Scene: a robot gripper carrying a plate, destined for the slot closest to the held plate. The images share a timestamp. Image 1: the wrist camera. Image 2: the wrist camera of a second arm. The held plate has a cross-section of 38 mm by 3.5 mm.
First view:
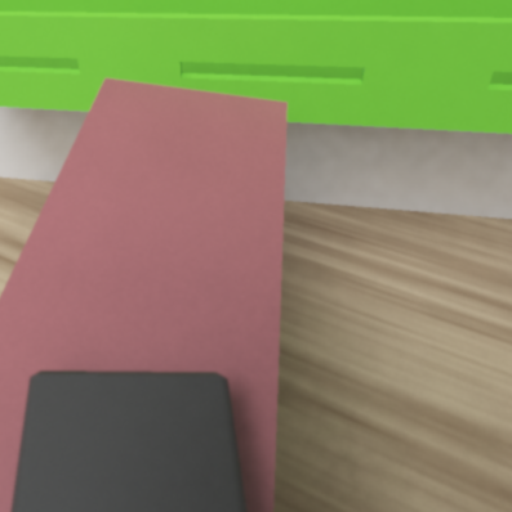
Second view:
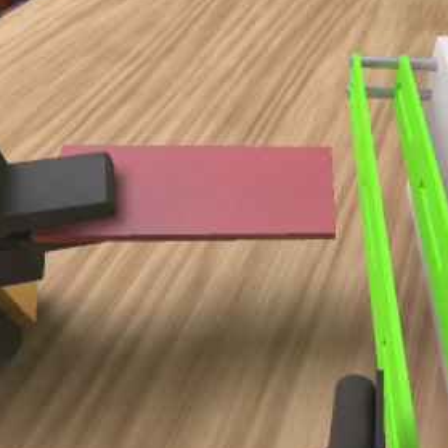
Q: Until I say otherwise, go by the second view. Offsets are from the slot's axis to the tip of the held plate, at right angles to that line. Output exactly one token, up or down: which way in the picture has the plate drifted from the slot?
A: up
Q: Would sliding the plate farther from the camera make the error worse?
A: Yes
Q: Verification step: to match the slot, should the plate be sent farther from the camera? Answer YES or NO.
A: NO
